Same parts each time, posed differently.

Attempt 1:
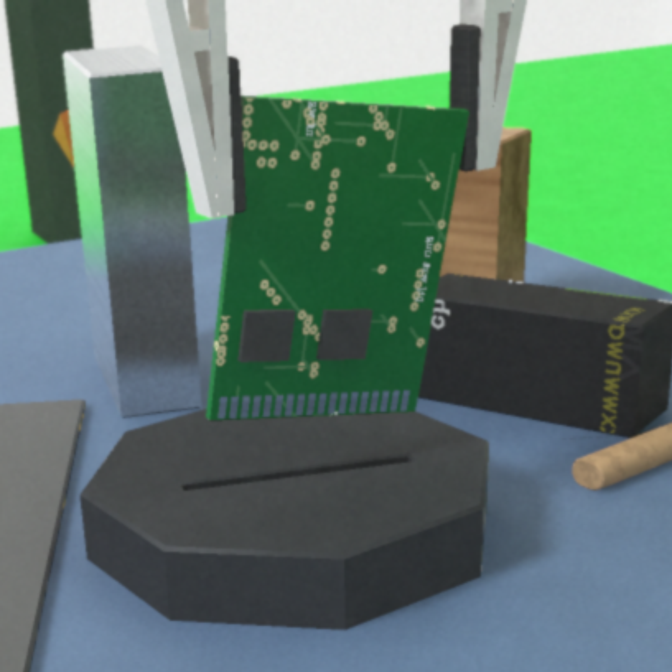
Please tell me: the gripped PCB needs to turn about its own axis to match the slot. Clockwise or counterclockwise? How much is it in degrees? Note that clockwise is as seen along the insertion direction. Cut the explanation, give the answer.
13 degrees clockwise
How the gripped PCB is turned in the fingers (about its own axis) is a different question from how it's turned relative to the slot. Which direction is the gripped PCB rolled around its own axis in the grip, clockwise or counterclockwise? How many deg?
4 degrees clockwise
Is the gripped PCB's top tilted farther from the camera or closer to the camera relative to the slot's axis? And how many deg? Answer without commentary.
2 degrees farther

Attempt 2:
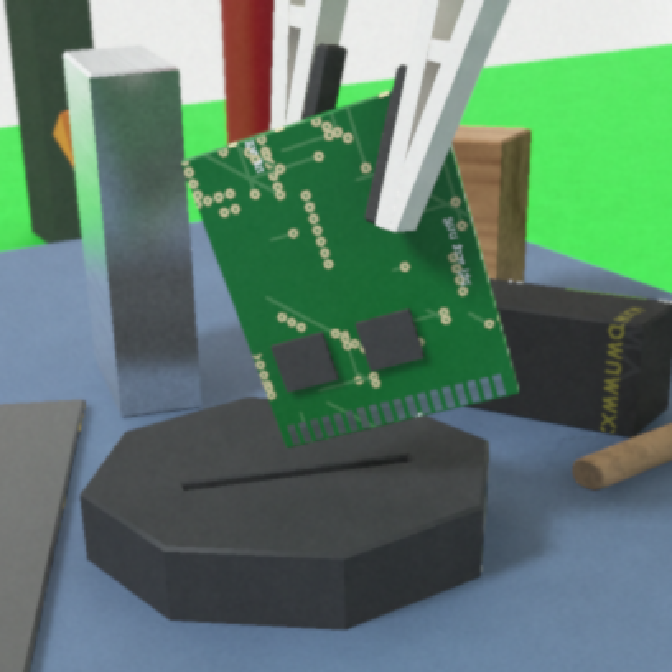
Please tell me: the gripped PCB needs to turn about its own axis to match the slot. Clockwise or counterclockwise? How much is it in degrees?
24 degrees counterclockwise
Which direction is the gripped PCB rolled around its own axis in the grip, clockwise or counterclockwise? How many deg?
33 degrees counterclockwise
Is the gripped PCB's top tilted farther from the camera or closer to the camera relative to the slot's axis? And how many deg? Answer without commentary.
2 degrees closer

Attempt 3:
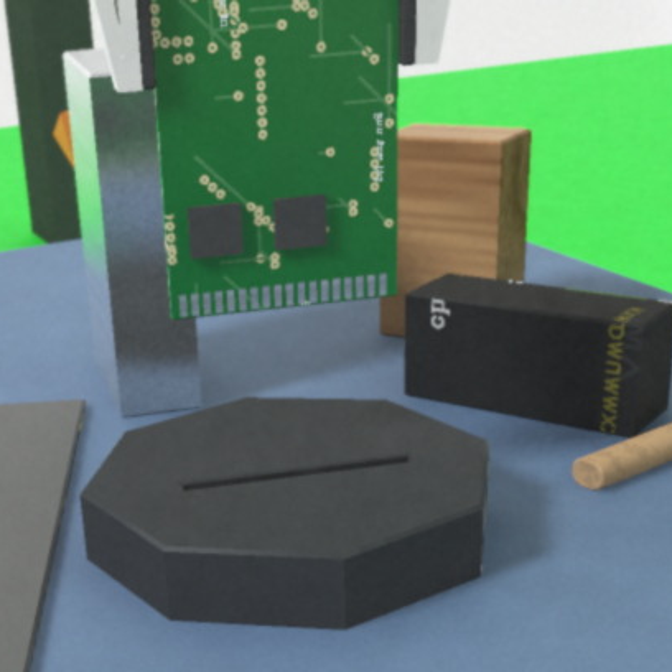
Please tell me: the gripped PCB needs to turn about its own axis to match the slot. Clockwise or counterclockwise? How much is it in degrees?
0 degrees
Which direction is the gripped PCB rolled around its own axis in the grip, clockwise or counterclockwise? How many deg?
0 degrees
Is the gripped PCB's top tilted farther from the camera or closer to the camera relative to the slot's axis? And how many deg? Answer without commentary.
1 degree farther
